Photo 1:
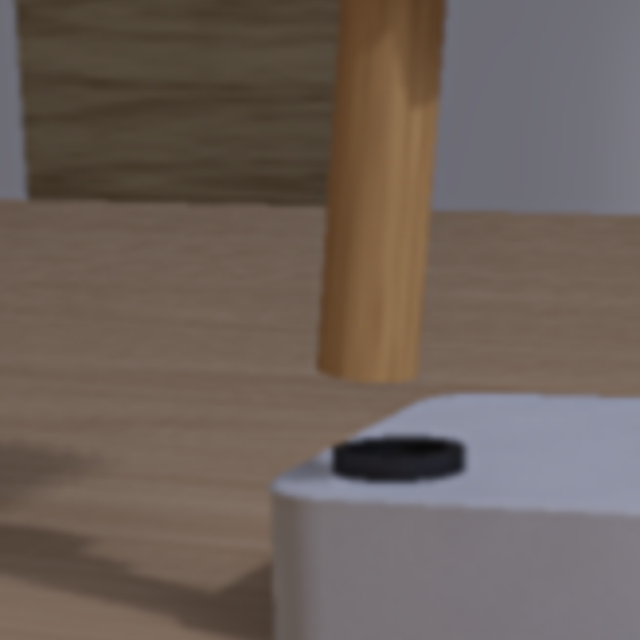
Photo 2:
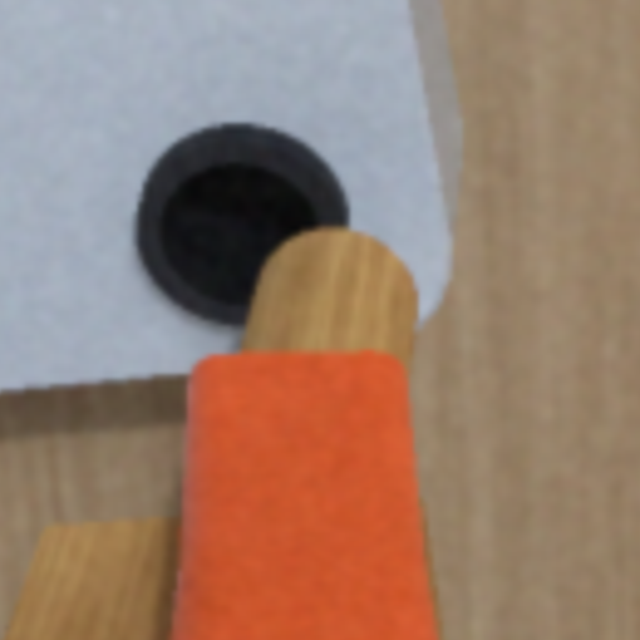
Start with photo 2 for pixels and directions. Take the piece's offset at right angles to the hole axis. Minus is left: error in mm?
8.2 mm

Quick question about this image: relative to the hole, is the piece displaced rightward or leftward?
It's displaced rightward.

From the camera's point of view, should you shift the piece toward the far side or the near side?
The far side

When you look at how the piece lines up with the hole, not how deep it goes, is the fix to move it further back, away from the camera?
Yes

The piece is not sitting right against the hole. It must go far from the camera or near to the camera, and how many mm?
Far from the camera, by 2.2 mm.

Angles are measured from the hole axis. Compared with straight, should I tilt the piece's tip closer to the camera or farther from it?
Closer to the camera.

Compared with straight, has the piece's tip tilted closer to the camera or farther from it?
Farther from the camera.
